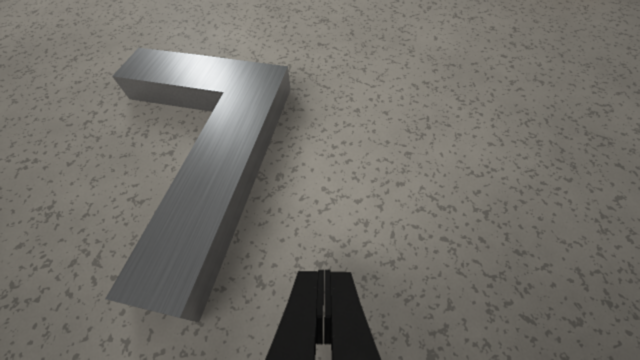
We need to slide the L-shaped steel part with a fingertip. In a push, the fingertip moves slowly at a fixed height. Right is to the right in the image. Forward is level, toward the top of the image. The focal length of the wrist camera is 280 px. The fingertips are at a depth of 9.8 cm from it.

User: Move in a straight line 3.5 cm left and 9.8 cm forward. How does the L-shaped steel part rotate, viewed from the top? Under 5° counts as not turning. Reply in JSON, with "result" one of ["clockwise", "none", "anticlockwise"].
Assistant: {"result": "anticlockwise"}

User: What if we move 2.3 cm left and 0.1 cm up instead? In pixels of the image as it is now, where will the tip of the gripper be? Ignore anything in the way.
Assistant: (258, 280)

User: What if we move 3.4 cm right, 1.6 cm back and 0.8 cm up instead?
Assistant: (441, 330)

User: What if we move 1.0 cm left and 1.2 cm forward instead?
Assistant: (296, 246)

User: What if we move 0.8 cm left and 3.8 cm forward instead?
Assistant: (305, 188)

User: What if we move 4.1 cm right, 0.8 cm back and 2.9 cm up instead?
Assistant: (491, 288)
